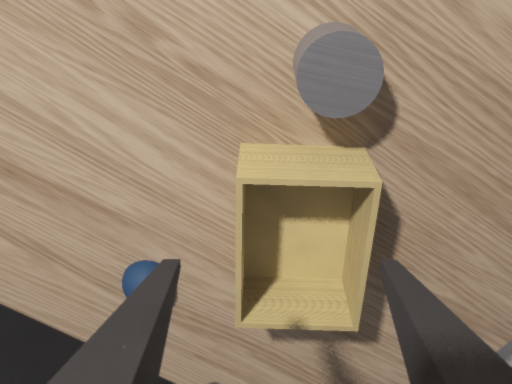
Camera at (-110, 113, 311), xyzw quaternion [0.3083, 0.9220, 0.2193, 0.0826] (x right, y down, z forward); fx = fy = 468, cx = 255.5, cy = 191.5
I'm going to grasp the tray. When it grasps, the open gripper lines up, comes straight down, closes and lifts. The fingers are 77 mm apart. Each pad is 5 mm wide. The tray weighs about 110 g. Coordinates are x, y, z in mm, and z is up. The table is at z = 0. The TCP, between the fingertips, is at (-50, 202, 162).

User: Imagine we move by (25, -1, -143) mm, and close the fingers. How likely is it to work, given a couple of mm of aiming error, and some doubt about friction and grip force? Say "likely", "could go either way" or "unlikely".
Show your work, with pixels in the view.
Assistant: Open fingertips: (185, 154) and (299, 154)
Their height above the table: 18 mm
Way in: a finger hits the tray at (312, 179).
Answer: unlikely
